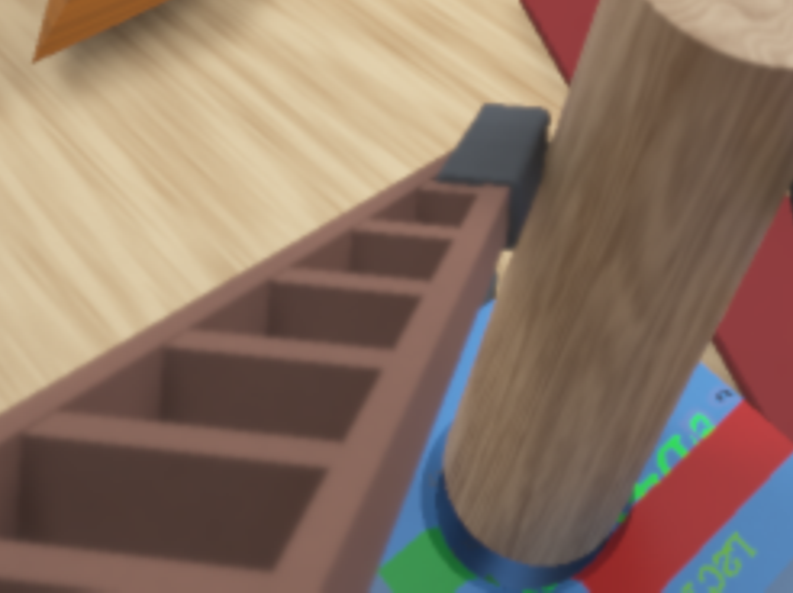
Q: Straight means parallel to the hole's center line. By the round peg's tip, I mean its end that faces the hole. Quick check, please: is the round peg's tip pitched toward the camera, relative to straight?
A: No
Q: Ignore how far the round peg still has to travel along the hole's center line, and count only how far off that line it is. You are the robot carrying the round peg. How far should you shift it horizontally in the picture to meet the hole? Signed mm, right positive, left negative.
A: -1.1 mm
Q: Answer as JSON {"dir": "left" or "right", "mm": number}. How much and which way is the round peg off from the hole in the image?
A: {"dir": "right", "mm": 1.1}
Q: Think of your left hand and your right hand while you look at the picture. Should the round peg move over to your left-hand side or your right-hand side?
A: It should move over to the left-hand side.
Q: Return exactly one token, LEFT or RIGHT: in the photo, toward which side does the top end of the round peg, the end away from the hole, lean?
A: RIGHT
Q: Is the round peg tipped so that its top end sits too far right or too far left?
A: right
